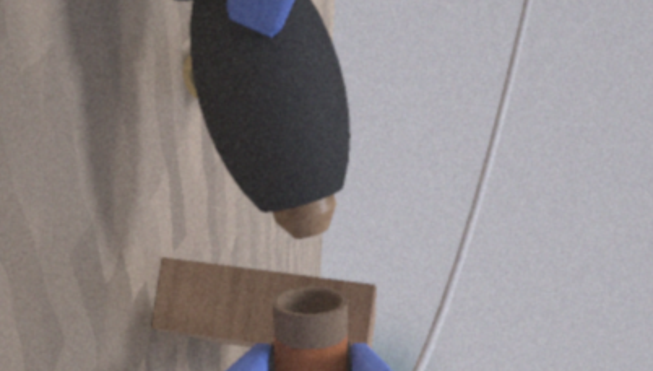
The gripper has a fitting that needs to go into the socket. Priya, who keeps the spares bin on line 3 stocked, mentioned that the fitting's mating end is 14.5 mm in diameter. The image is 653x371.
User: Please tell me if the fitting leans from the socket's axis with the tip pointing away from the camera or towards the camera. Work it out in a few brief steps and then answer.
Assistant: If it were straight, the fitting would be seen about 72° from end-on
It's seen about 79° from end-on
Its tail end leans 79 - 72 = 7° away from the camera, so its tip points towards the camera
=> Towards
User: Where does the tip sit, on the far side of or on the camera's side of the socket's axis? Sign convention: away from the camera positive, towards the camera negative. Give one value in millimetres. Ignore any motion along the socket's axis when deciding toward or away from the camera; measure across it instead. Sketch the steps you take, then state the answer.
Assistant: Tip at (311, 232), socket at (310, 300)
Gap along the axis ≈ 20.5 mm
Pushed straight in, it lands at (312, 314)
Its miss has a component of 14.7 px towards the camera
Scale that way ≈ 1.66 px/mm
Offset = 14.7 / 1.66 = 8.9 mm
=> -8.9
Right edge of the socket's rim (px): (340, 300)
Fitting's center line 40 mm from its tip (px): (259, 48)
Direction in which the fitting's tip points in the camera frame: [0.27, 0.90, 0.34]
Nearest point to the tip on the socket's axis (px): (309, 221)
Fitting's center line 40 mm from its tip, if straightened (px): (310, 40)
